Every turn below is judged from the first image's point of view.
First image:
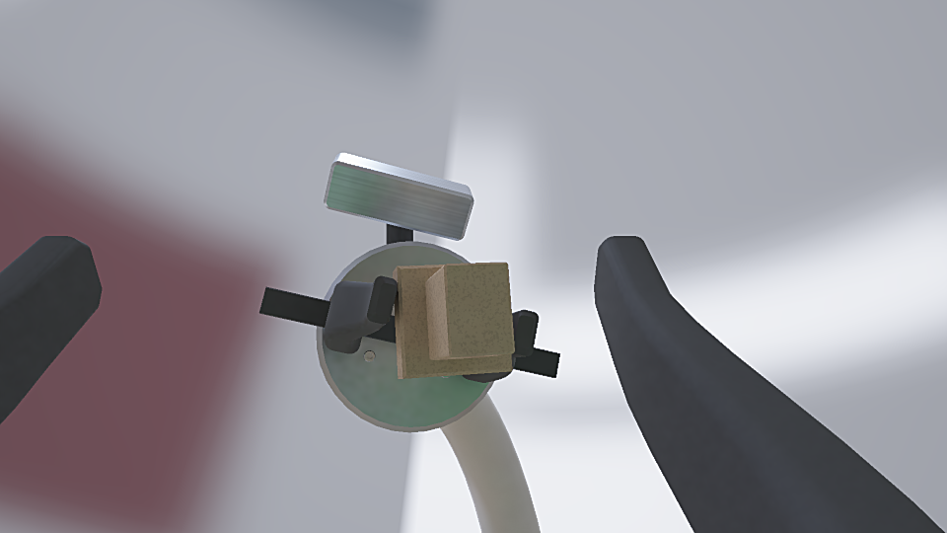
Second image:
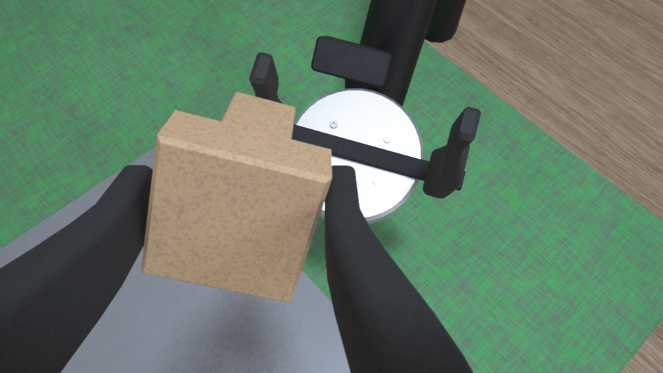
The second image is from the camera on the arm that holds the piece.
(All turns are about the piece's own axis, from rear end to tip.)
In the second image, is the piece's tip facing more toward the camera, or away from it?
away
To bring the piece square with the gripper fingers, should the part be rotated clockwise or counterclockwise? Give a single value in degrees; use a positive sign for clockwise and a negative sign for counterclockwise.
16
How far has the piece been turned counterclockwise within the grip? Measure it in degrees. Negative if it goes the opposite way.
16
